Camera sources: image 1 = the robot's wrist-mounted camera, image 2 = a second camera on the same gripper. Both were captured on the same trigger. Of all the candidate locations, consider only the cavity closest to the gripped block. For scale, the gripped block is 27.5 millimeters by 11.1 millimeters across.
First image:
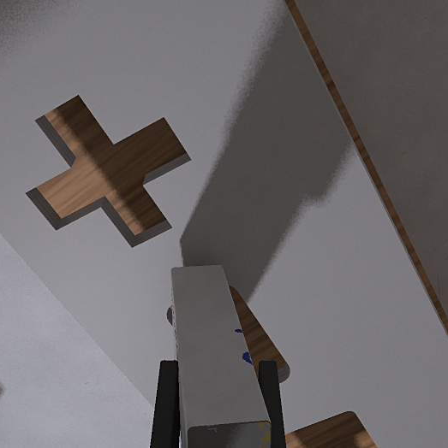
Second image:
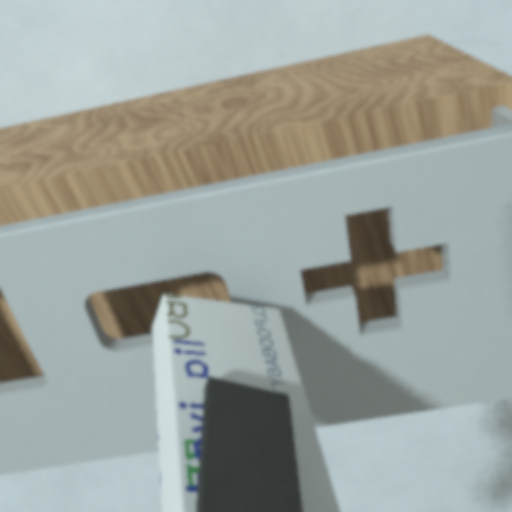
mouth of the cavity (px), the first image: x=230, y=344
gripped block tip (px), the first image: x=198, y=323
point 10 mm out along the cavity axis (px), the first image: x=231, y=374
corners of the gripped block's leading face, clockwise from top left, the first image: x=170, y=267, x=222, y=264, x=223, y=375, x=174, y=378
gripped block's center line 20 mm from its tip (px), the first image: x=207, y=374
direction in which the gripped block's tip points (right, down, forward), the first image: [-0.12, -0.31, 0.94]
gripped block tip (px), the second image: x=217, y=318
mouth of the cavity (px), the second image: x=160, y=313
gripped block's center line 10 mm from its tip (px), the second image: x=223, y=352
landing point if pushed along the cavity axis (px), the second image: x=217, y=302
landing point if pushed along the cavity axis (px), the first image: x=199, y=304

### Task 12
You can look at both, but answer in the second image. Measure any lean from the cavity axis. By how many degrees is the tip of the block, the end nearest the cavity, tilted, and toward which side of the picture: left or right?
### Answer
10° to the left

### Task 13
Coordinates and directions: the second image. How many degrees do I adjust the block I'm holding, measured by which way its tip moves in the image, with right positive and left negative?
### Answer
10°

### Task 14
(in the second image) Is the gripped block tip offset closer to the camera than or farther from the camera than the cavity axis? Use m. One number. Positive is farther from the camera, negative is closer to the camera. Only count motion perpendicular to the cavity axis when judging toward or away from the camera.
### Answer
-0.0053

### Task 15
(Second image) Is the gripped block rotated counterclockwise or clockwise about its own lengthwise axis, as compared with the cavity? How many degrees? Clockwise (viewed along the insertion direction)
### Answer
30° clockwise

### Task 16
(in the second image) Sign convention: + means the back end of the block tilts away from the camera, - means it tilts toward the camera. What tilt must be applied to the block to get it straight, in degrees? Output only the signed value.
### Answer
-9

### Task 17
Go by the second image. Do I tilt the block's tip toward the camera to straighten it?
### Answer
No.

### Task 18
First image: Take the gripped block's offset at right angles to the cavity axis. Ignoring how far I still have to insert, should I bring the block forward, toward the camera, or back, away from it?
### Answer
I should bring it back.

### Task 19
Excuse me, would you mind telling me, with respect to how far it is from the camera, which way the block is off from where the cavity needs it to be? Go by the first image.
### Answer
Too near the camera

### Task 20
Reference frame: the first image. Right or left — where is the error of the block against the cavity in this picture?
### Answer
Left

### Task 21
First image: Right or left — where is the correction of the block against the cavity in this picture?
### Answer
Right
